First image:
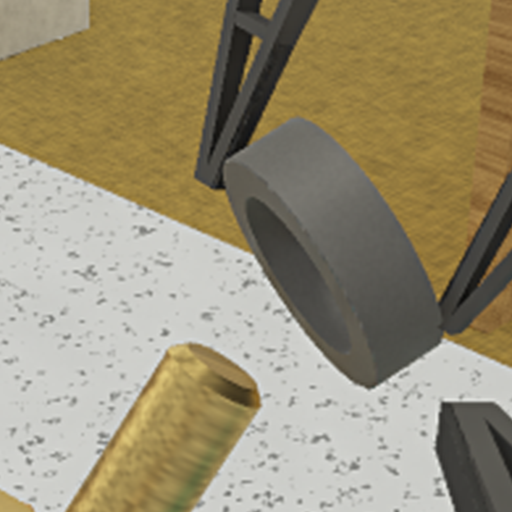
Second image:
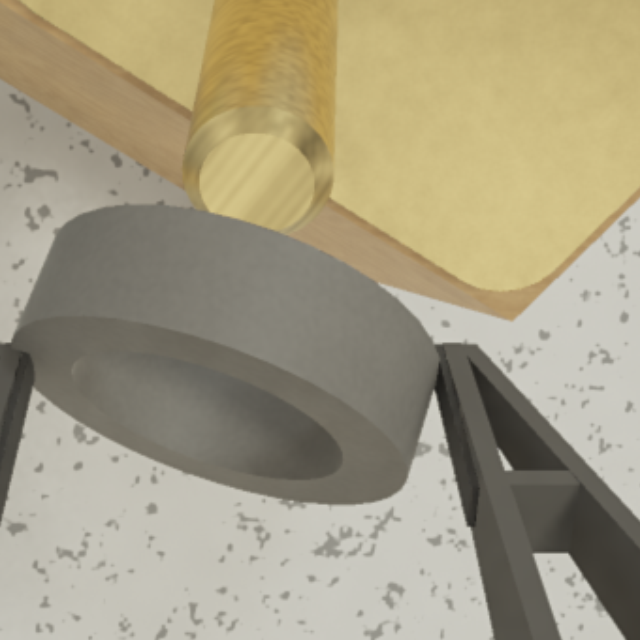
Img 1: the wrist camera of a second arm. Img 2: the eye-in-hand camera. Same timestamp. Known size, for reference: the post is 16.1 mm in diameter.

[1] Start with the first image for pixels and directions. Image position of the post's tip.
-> (222, 365)
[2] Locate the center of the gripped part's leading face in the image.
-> (297, 276)
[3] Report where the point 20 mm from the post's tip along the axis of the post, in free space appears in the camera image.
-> (297, 249)
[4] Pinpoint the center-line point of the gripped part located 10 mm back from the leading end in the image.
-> (354, 239)
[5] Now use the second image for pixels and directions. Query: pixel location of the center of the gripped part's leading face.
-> (243, 314)
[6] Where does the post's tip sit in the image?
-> (256, 184)
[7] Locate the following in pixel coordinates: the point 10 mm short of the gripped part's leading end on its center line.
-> (210, 406)
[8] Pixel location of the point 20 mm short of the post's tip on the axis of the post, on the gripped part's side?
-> (244, 295)
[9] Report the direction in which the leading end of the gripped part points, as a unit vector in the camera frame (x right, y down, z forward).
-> [0.32, -0.88, 0.35]
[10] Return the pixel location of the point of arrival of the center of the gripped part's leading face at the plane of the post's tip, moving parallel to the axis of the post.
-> (253, 226)
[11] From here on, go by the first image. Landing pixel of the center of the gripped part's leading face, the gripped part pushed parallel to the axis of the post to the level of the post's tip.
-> (238, 366)
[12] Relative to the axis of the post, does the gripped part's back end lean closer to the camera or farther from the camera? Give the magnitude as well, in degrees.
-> Farther, 23°
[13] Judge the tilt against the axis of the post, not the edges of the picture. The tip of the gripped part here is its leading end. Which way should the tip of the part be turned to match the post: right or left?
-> Right
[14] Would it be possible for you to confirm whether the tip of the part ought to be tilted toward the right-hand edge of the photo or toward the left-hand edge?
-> It ought to be tilted toward the right-hand edge.
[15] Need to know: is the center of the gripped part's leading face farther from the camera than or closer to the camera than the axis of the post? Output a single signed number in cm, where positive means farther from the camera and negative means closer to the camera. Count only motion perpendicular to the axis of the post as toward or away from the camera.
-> 0.47
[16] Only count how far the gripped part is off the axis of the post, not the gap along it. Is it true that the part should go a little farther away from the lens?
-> No
